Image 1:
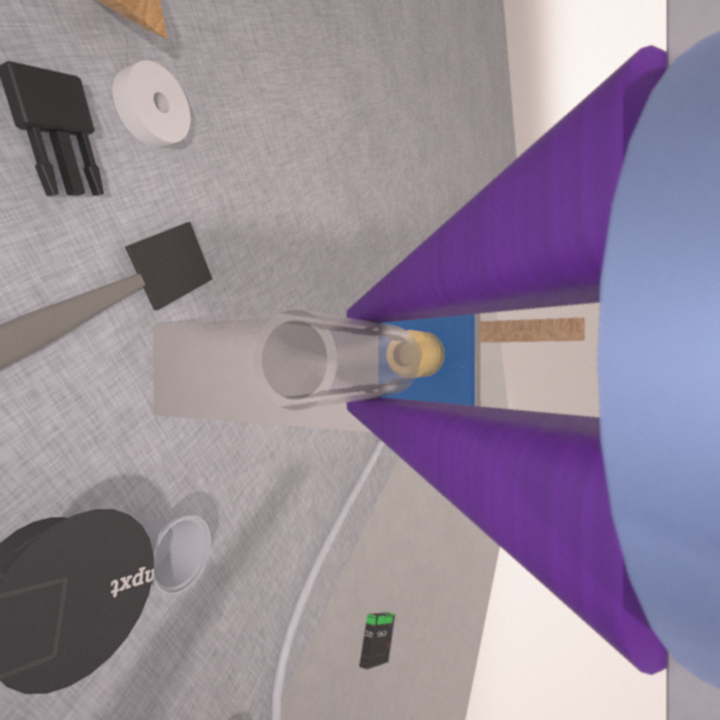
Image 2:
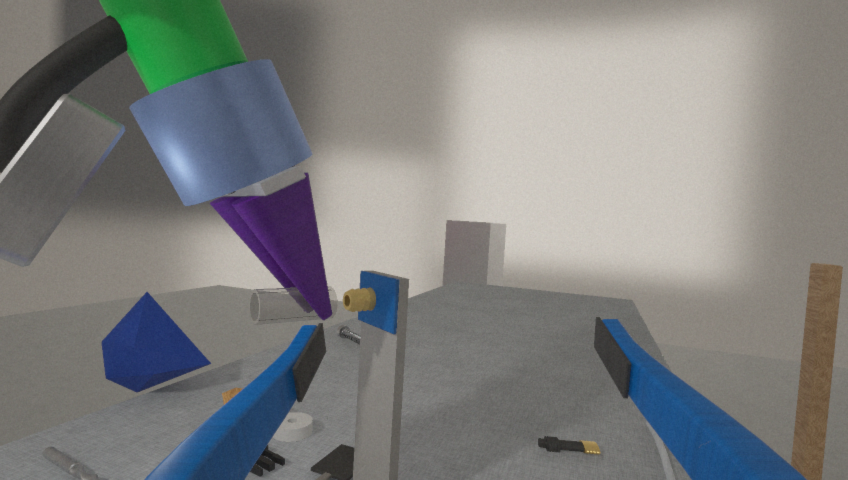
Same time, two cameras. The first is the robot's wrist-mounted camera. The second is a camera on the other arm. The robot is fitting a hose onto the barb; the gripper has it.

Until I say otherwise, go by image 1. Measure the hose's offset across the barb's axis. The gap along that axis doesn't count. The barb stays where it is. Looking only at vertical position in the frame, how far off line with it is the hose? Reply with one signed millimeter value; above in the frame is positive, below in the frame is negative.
-2 mm

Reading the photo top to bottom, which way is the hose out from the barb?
Toward the bottom

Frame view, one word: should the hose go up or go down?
up
